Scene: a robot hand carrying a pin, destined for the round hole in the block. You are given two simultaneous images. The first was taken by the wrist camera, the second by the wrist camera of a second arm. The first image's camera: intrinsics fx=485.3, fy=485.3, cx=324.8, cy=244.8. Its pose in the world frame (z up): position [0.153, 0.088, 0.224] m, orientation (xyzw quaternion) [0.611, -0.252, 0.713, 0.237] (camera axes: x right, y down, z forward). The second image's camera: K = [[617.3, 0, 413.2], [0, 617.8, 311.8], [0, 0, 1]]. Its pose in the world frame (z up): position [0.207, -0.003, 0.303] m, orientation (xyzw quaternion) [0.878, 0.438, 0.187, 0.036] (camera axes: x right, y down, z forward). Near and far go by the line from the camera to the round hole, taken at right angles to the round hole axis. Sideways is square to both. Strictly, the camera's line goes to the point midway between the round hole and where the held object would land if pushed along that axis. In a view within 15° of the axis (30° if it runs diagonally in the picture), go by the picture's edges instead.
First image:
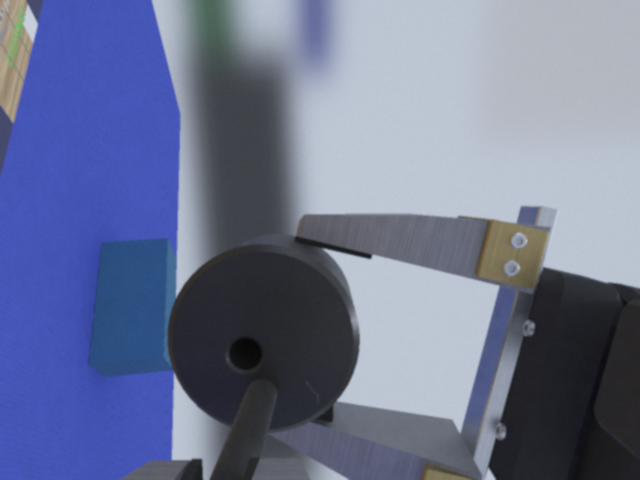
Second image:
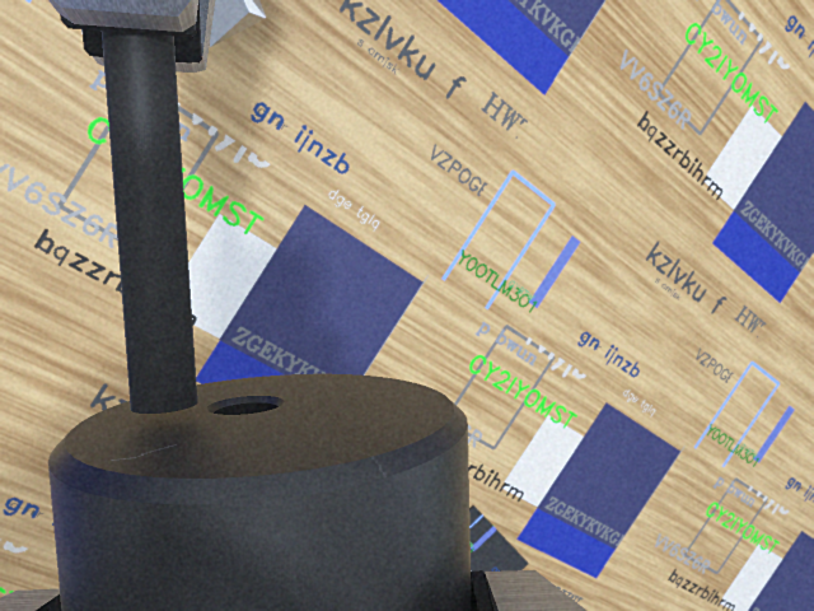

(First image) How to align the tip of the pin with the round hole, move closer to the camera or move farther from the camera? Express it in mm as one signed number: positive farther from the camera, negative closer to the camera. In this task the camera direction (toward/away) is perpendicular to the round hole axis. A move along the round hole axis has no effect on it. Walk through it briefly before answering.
The first image: tip at (261, 393), round hole at (244, 355)
The second image: tip at (164, 405), round hole at (246, 404)
Let g be the gap along the axis, d the offset away from the first image's camera, and s the offset to the right in the first image
s ≈ 8.4 mm
In the first image it looks 6.9 mm out along the axis: 0.34 g + 0.94 d - 0.08 s = 6.9
In the second image it looks 0.9 mm out along the axis: 0.97 g + 0.1 d - 0.21 s = 0.9
Solving: g = 2.0 mm, d = 7.3 mm
Answer: -7.3
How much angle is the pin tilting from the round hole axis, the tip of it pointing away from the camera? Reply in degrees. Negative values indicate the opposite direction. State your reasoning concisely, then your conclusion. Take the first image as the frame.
If it were straight, the pin would be seen about 23° from end-on
It's seen about 23° from end-on
Its tail end leans 23 - 23 = 0°
Answer: 0
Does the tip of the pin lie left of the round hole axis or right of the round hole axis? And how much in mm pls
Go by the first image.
8.4 mm right
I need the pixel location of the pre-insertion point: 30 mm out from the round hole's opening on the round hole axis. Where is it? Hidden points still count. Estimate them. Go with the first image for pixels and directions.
(220, 399)
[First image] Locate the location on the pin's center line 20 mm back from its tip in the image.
(250, 428)
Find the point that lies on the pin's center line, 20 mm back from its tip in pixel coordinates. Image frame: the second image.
(153, 252)
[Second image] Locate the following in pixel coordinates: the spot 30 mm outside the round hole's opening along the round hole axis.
(233, 191)
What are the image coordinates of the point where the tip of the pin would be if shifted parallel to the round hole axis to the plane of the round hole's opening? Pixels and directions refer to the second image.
(165, 420)
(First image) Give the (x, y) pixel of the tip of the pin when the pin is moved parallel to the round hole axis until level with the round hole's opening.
(262, 390)
